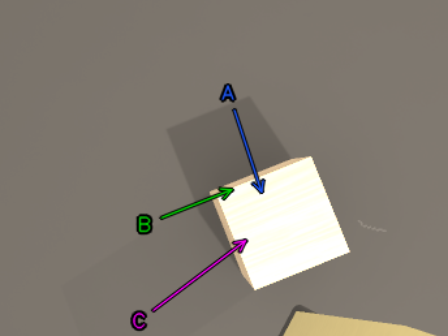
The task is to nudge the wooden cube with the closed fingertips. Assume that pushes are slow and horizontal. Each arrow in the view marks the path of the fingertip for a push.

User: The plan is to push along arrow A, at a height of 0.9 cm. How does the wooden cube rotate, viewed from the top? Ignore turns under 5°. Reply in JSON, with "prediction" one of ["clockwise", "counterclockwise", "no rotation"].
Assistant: {"prediction": "no rotation"}
